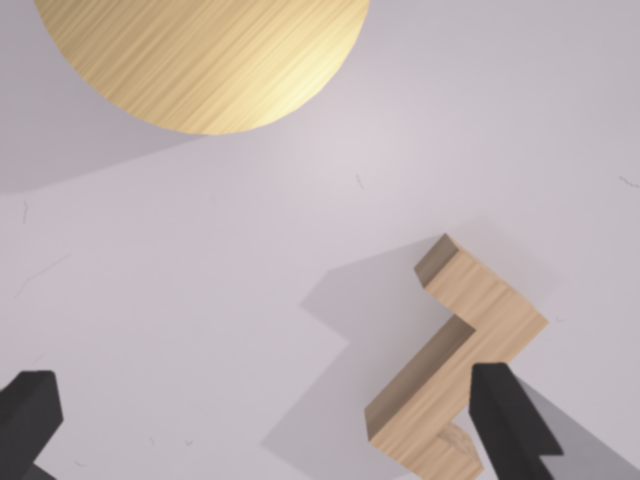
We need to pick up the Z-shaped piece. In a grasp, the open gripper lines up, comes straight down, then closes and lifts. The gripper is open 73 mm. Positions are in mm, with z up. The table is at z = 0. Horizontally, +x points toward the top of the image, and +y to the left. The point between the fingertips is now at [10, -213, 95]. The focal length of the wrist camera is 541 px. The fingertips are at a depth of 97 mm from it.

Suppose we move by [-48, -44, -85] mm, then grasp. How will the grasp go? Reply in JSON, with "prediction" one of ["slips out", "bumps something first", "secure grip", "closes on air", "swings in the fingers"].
{"prediction": "secure grip"}
